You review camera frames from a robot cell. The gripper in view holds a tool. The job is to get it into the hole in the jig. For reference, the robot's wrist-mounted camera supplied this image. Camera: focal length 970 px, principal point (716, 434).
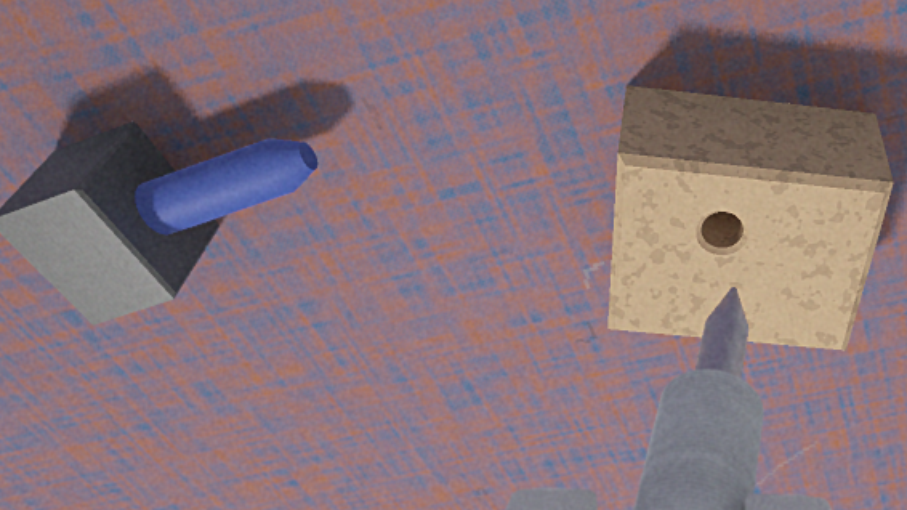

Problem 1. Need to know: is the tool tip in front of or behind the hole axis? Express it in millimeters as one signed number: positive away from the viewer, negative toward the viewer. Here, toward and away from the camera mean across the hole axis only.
-11
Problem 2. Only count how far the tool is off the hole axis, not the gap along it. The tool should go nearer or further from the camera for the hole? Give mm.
Further, 11 mm.
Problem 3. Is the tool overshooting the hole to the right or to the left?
right
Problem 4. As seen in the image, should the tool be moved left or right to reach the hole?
Left
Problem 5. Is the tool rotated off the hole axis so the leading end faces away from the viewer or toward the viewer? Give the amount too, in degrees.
Away, 1°
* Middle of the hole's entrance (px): (722, 233)
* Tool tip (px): (733, 289)
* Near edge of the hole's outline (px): (721, 214)
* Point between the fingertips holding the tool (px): (671, 507)
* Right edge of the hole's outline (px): (743, 232)
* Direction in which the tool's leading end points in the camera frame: [0.12, -0.69, 0.72]
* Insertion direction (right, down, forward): [-0.01, -0.71, 0.71]
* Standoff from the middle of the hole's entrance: 26 mm
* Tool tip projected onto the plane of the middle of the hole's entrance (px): (728, 148)
